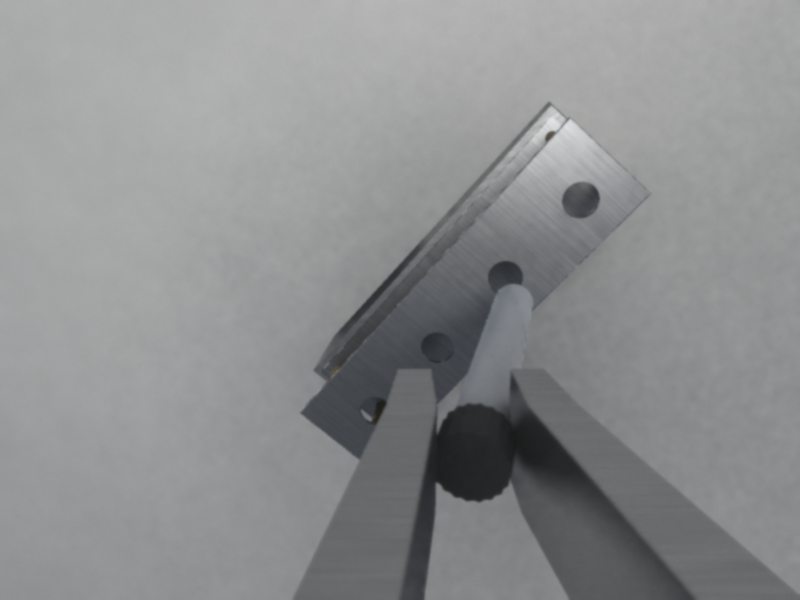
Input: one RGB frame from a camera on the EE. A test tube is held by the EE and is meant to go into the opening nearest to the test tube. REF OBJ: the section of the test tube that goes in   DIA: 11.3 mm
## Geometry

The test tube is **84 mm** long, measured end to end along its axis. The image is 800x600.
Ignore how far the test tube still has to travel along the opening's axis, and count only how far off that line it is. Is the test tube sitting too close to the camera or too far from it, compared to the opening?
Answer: Too far
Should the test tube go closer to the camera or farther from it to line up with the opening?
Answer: Closer
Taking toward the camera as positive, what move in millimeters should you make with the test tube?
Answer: 0.6 mm
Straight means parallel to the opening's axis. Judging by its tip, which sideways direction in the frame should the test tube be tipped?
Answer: Left
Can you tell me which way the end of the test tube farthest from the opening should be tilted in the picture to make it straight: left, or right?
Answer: Right
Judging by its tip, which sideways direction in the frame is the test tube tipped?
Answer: Right
